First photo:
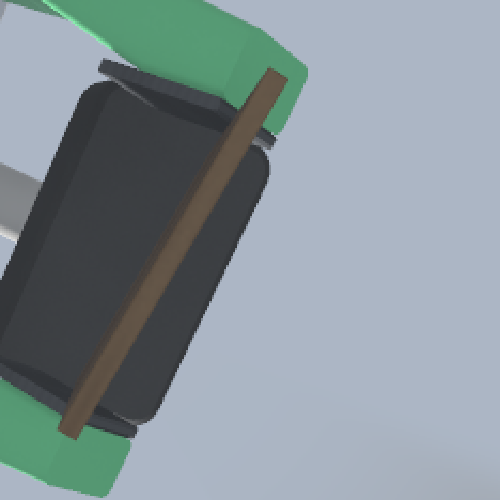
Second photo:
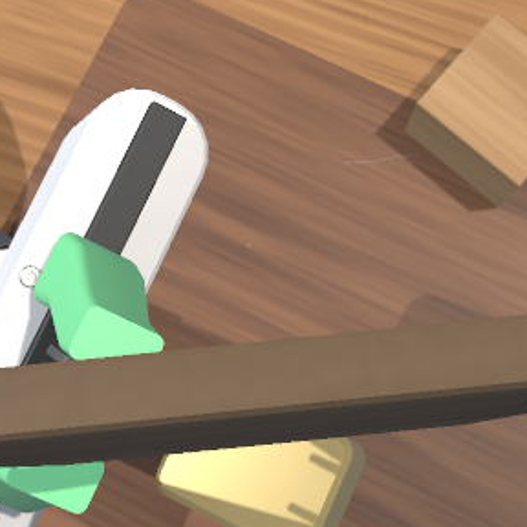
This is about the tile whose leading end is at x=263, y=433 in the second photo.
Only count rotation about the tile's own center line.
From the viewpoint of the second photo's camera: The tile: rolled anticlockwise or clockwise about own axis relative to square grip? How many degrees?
6° anticlockwise
